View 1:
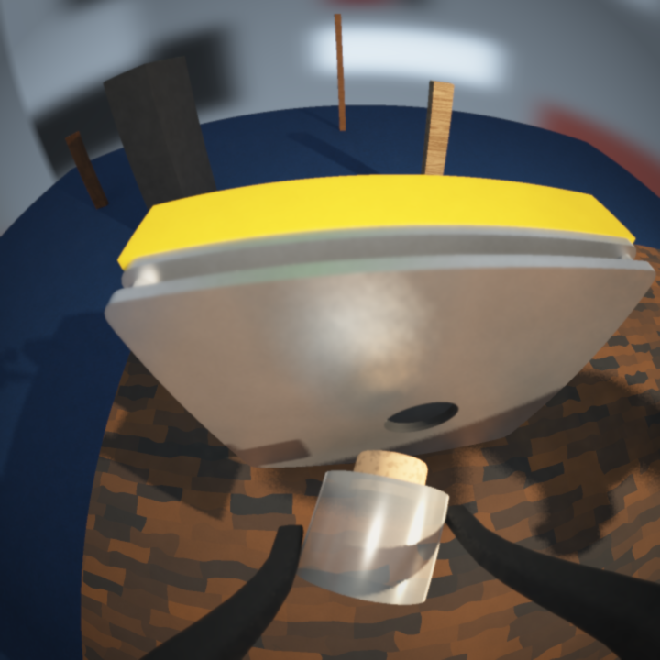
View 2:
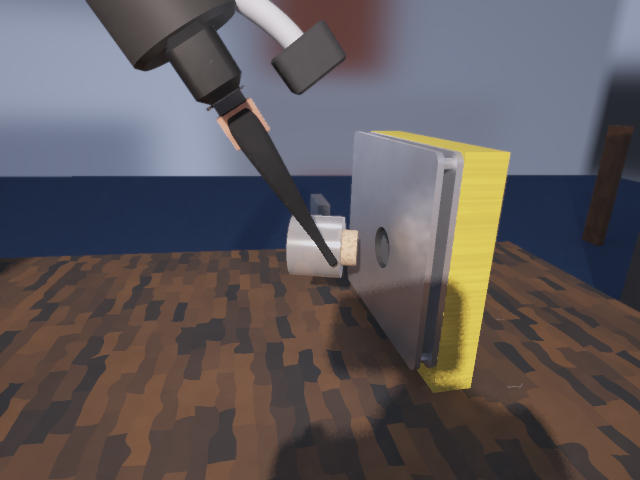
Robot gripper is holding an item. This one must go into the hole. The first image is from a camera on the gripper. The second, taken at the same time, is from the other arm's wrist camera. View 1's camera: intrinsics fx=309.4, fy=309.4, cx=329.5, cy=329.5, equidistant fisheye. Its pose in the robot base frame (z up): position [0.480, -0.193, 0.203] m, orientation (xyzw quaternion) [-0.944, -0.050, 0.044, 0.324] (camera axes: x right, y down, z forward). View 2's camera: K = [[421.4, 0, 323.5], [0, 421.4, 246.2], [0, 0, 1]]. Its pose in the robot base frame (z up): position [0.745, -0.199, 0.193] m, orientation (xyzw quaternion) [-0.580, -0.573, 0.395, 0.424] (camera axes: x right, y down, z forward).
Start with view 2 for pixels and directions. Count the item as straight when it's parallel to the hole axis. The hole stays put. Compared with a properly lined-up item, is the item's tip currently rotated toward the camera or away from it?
The tip is rotated 19° toward the camera.
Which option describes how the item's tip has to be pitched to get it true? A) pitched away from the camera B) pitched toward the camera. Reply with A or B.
A
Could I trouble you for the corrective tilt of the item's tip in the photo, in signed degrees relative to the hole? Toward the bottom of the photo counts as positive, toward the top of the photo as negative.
-6°
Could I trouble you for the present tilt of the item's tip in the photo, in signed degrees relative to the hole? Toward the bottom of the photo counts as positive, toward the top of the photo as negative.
+6°
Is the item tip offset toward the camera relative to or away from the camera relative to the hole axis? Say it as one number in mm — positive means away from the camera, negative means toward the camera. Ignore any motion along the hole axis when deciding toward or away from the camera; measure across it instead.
+11.9
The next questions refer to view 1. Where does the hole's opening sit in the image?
(421, 418)
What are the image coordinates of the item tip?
(392, 461)
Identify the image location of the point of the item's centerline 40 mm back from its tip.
(360, 581)
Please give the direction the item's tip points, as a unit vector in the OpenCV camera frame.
[0.28, -0.77, 0.57]
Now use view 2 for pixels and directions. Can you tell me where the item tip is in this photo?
(357, 248)
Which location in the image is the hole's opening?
(381, 247)
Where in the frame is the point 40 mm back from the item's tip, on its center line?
(295, 244)
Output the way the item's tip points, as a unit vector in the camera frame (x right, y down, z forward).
[0.99, 0.06, -0.12]
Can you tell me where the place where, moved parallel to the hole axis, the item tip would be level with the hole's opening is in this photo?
(375, 247)
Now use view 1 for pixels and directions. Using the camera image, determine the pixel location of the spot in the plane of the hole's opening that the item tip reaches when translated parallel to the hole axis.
(387, 427)
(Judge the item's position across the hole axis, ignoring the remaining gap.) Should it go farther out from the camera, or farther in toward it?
Farther in toward the camera, 1.3 mm.
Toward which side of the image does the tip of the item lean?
Right
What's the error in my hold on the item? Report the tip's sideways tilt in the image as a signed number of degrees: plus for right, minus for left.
20°
